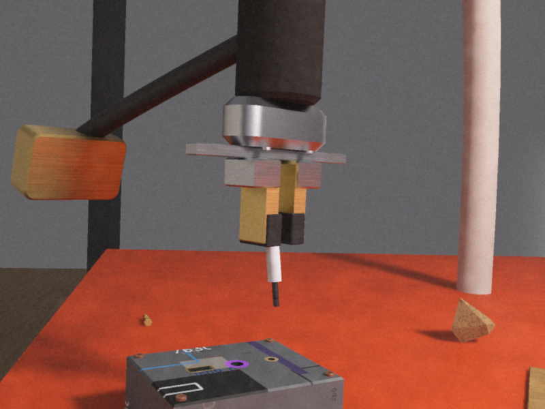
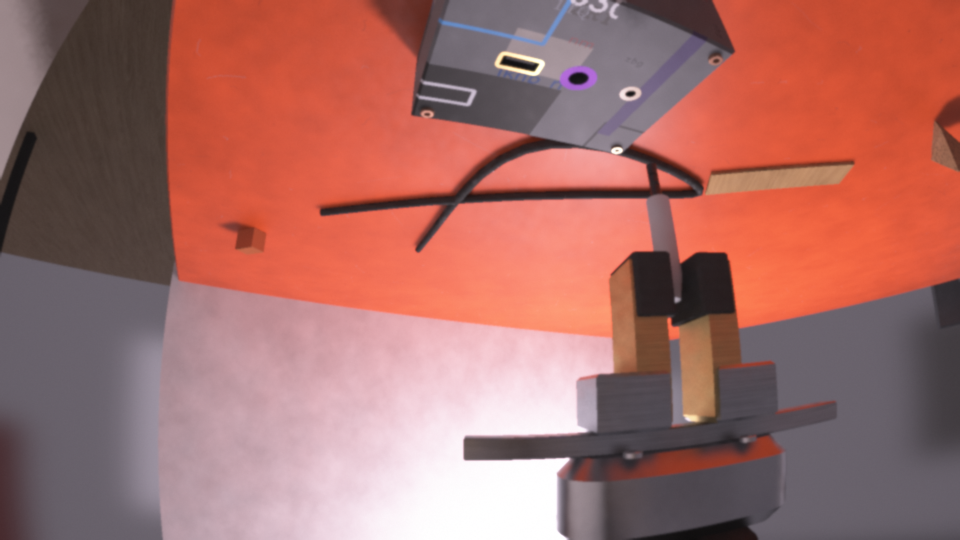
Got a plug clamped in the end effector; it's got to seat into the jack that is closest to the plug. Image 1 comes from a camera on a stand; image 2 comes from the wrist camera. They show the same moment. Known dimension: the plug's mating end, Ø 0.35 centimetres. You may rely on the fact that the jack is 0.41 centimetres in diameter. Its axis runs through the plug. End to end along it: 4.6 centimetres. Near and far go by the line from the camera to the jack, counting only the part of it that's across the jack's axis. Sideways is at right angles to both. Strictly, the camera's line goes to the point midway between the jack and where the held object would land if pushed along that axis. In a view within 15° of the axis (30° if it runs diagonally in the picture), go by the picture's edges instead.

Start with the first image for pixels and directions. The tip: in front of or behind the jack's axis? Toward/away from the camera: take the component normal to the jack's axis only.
behind
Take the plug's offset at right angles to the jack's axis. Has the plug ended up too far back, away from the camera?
Yes
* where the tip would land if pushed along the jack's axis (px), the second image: (636, 94)
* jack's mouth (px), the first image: (271, 359)
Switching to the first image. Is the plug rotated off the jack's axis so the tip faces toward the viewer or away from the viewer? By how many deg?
toward, 3 deg
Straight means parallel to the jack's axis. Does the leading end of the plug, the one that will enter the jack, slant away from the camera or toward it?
toward
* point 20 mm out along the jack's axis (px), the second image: (640, 140)
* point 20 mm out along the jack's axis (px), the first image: (272, 323)
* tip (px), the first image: (276, 306)
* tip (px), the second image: (650, 164)
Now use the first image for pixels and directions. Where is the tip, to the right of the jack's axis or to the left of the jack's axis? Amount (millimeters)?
right, 1.5 mm
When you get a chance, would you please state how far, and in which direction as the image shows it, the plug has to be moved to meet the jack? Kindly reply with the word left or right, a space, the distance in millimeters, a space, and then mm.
left 1.5 mm
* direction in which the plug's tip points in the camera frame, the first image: [0.07, 1.00, 0.00]
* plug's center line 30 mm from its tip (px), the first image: (272, 252)
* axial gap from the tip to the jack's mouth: 29.4 mm
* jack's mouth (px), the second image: (630, 93)
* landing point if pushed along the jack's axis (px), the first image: (274, 358)
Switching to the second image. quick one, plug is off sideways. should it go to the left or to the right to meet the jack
to the left
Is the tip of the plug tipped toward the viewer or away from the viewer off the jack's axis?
away
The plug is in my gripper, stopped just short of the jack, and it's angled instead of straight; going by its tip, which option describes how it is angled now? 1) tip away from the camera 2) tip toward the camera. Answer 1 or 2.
1
